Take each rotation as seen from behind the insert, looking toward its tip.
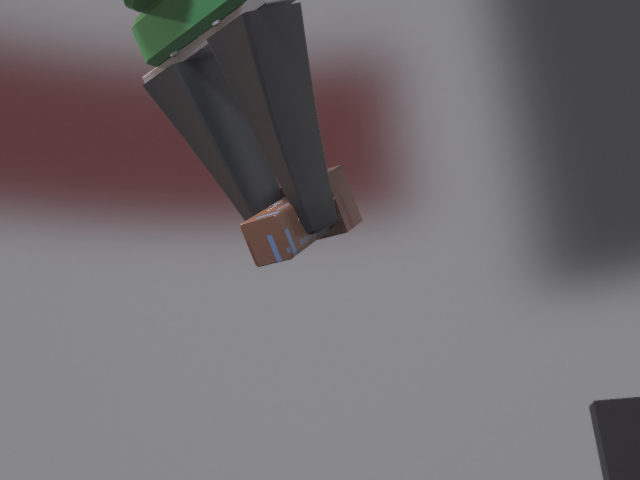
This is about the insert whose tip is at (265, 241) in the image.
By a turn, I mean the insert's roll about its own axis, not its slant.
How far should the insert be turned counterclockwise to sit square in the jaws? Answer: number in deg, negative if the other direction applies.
-6
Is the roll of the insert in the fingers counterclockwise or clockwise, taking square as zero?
Counterclockwise
